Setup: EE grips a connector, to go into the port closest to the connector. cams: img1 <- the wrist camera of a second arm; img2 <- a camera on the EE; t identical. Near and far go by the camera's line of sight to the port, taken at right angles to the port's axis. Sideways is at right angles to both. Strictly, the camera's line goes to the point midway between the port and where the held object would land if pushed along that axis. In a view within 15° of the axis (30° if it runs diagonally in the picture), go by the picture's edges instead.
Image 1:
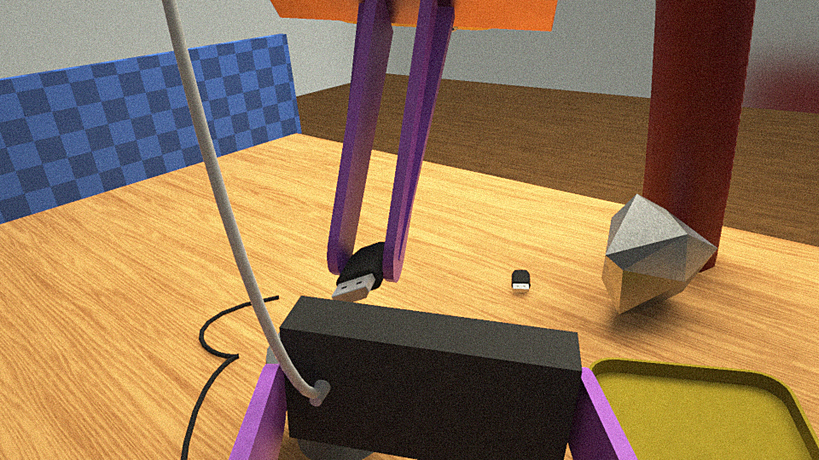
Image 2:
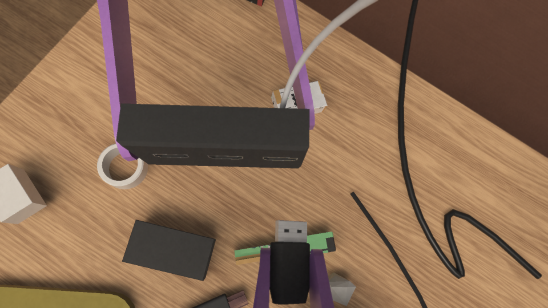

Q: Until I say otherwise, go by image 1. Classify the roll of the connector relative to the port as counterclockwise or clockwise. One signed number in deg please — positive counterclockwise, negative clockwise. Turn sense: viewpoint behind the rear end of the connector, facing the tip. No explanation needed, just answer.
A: -27
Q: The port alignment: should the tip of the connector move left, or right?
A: Right
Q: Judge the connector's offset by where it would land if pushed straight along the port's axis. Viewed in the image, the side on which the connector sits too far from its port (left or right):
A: Left
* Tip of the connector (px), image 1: (351, 297)
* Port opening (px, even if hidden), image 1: (341, 347)
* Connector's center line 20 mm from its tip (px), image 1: (366, 268)
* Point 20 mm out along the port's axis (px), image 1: (359, 310)
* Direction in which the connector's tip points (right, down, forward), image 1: [-0.19, 0.43, -0.88]
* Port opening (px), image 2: (280, 159)
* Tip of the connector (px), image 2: (290, 221)
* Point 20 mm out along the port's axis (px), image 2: (279, 204)
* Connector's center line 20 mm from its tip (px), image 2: (289, 269)
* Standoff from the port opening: 27.1 mm
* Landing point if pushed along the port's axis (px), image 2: (291, 159)
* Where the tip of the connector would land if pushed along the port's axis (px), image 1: (325, 345)
